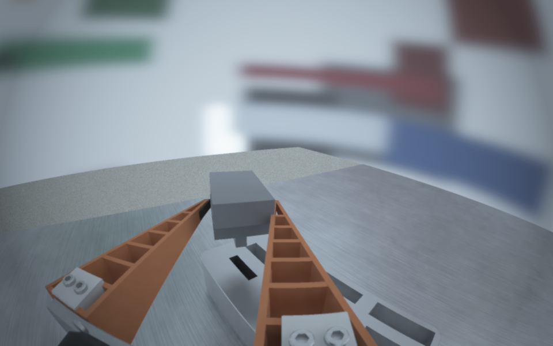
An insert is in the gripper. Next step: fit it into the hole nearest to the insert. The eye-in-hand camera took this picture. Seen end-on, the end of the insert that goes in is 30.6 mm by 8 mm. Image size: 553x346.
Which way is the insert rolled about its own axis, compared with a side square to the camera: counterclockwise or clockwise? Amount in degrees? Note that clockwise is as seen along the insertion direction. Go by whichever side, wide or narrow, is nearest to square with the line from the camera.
counterclockwise, 8.6°

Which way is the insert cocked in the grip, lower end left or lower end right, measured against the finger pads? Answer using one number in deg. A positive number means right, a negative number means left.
-3.8

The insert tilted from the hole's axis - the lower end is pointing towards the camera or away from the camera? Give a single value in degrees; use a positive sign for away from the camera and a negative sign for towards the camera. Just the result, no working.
0.0

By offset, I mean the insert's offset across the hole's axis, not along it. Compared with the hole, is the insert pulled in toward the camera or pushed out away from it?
Pushed out

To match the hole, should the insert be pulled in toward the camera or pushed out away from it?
Pulled in

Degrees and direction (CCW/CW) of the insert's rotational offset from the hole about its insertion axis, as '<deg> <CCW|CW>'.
20.1 CW

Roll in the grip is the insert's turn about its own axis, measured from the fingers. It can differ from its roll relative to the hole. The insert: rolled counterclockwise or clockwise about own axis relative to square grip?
counterclockwise

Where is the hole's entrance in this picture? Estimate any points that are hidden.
[242, 266]

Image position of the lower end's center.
[237, 235]

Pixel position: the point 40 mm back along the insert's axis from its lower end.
[236, 186]

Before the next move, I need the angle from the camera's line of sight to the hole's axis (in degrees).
46.3°

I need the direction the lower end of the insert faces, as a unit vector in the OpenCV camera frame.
[-0.06, 0.95, 0.29]

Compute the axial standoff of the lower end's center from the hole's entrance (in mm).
28 mm

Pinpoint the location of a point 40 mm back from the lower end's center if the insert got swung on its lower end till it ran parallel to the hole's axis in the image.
[236, 186]

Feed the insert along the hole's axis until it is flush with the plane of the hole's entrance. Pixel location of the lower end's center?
[238, 262]
